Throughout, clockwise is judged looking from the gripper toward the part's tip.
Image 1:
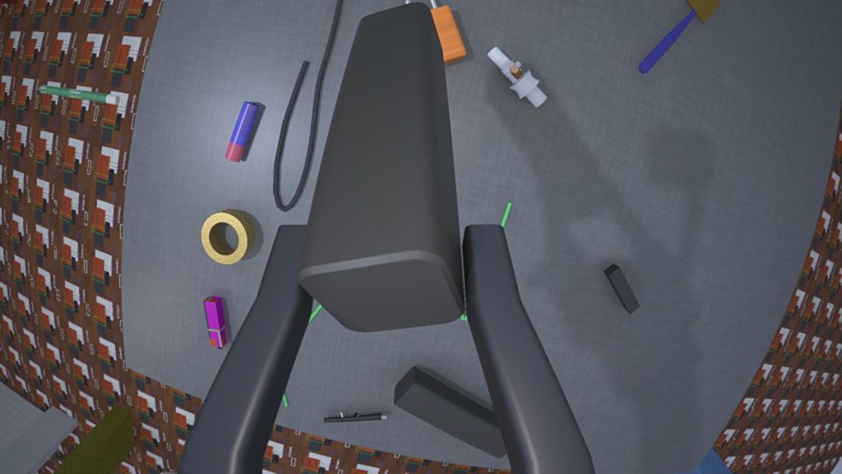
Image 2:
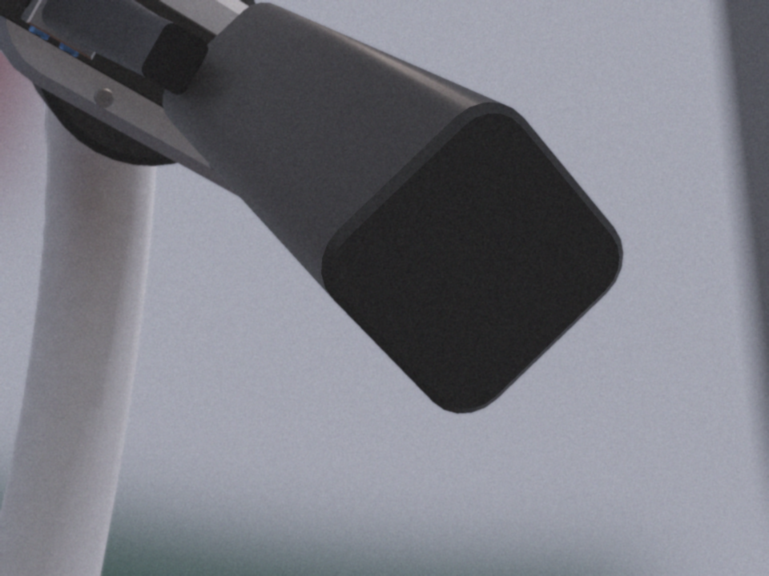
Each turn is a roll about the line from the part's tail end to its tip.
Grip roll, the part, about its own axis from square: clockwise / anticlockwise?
anticlockwise
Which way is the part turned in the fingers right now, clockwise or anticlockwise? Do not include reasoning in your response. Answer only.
anticlockwise
